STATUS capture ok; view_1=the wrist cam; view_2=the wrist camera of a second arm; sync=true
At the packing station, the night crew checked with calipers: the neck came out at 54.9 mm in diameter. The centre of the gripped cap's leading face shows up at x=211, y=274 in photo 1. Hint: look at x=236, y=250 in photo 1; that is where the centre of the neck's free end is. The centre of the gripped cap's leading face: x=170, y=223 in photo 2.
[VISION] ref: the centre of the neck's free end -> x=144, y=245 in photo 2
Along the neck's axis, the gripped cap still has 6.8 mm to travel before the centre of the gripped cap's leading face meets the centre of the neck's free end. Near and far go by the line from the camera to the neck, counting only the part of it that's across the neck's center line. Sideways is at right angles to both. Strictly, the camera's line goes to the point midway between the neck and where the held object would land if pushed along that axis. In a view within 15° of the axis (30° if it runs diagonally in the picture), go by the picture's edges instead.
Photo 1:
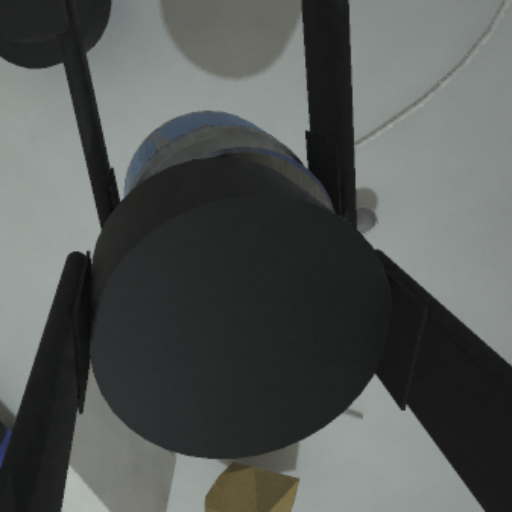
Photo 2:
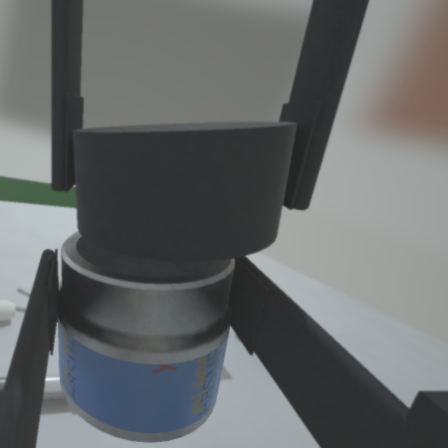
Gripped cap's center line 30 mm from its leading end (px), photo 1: x=243, y=341
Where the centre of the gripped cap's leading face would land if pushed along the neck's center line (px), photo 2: x=168, y=243
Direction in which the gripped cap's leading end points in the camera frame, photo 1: [-0.09, -0.36, 0.93]
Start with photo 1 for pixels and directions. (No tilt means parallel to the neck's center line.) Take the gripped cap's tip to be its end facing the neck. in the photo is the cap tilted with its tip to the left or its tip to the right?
left
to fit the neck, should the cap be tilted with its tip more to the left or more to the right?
right
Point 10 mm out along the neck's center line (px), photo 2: x=146, y=216
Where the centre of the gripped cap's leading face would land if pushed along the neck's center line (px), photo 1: x=206, y=262
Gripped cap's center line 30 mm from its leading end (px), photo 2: x=175, y=126
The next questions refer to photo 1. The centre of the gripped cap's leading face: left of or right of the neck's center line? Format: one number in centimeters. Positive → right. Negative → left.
-0.86
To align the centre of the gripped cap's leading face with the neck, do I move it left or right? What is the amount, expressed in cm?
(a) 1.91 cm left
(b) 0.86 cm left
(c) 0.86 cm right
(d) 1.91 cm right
c
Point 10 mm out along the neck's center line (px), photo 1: x=245, y=266
